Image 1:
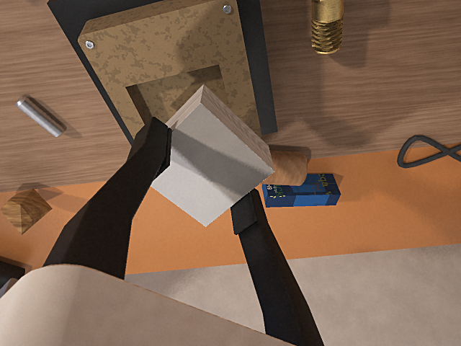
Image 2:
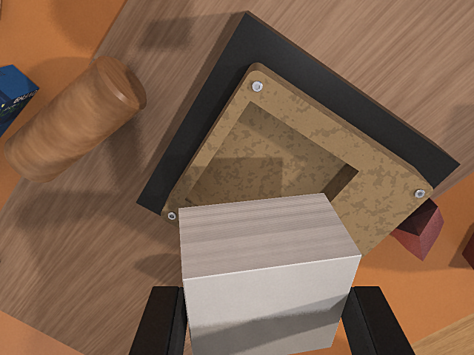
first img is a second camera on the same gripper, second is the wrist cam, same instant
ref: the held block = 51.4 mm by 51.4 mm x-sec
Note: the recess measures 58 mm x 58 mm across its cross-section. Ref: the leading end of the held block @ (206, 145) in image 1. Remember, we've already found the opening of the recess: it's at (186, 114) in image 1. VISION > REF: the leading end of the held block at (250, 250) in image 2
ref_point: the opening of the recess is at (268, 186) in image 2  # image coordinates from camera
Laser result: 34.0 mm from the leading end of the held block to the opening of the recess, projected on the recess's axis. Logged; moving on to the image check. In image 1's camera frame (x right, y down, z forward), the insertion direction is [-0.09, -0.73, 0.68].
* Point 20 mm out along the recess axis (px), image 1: (186, 134)
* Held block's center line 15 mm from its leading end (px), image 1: (204, 158)
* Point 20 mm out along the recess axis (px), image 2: (268, 209)
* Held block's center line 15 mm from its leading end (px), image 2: (259, 281)
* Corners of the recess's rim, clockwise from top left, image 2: (250, 100), (359, 171), (282, 253), (184, 199)
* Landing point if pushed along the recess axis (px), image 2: (252, 203)
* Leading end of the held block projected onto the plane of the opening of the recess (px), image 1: (204, 110)
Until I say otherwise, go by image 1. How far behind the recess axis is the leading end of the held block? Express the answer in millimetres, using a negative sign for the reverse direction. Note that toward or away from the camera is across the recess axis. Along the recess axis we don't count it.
-2.8
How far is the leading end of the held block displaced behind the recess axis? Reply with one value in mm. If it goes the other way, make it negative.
-2.8
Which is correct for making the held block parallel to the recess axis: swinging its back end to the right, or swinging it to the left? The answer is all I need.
Right
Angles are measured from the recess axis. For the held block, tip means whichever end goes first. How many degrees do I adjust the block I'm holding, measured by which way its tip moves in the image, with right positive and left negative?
-5°
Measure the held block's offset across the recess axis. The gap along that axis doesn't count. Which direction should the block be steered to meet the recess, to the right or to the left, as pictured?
It should be steered to the left.
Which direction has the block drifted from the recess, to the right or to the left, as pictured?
It has drifted to the right.
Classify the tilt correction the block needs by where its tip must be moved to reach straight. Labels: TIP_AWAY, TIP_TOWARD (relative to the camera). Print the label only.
TIP_TOWARD
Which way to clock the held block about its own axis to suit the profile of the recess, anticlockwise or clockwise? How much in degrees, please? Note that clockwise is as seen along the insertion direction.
32 degrees clockwise
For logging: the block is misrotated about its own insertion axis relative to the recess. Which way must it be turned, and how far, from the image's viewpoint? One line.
clockwise 32 degrees
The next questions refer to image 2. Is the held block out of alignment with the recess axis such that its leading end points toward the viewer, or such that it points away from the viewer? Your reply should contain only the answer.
Toward
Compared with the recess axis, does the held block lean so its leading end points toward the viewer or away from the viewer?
Toward
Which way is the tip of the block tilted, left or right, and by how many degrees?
Left, 14 degrees
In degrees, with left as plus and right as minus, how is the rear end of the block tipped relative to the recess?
-14°
